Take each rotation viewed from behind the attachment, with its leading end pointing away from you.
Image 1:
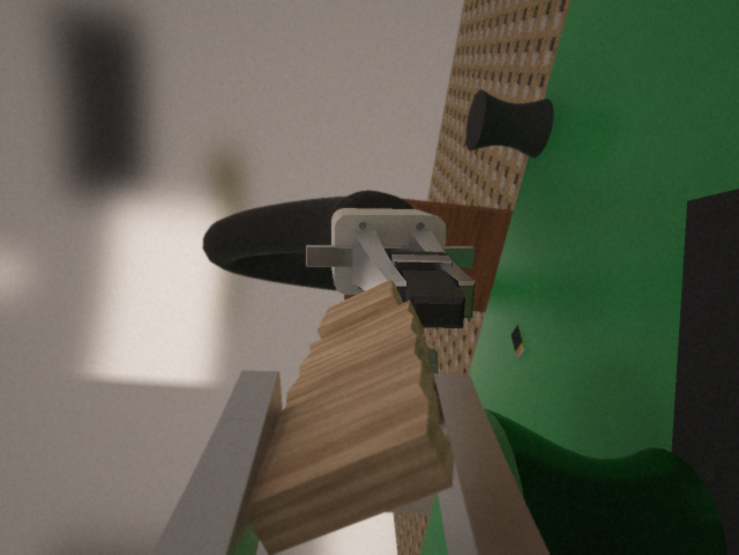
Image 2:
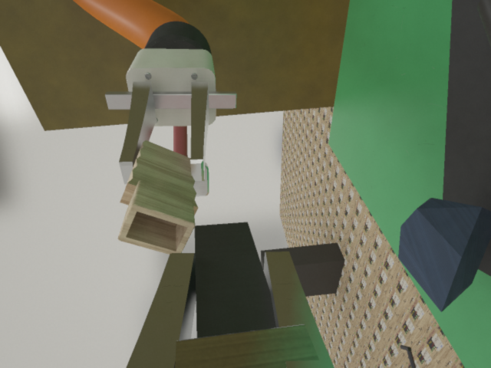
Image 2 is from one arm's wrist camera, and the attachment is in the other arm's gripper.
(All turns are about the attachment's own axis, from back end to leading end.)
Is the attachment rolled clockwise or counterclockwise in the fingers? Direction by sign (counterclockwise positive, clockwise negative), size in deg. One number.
26.7
